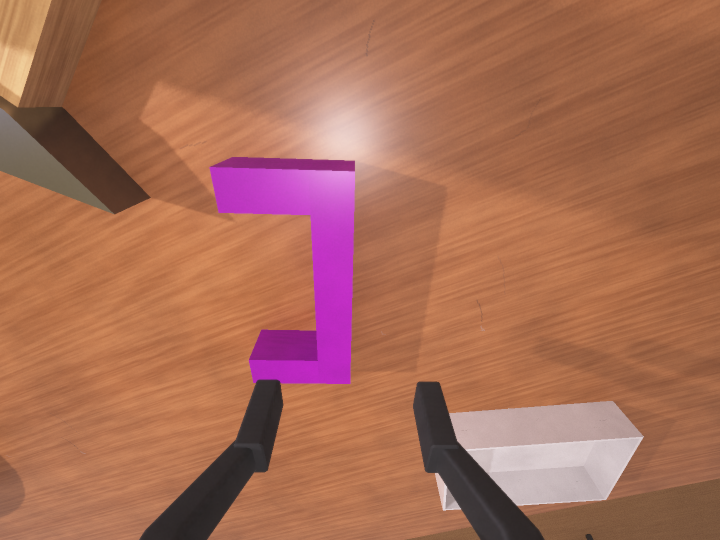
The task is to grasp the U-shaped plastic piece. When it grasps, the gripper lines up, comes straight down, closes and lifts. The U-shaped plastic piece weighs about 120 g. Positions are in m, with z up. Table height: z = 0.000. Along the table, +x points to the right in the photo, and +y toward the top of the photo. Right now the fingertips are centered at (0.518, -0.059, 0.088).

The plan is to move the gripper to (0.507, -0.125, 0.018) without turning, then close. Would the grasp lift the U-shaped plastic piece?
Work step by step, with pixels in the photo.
Open fingertips: (300, 371) and (373, 372)
Their height above the table: 0.018 m
Way in: a finger hits the U-shaped plastic piece at (285, 382).
Answer: No.

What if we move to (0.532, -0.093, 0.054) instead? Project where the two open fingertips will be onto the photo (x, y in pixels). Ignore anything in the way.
(331, 380) and (425, 382)

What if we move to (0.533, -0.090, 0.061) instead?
(331, 388) and (429, 389)

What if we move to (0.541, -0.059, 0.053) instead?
(346, 331) and (450, 333)

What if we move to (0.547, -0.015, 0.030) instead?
(357, 227) and (462, 230)

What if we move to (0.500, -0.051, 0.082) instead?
(236, 364) and (367, 366)

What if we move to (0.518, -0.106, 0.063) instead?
(303, 411) and (398, 412)

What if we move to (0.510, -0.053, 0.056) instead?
(278, 326) and (387, 328)

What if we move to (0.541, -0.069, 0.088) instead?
(343, 408) and (469, 410)
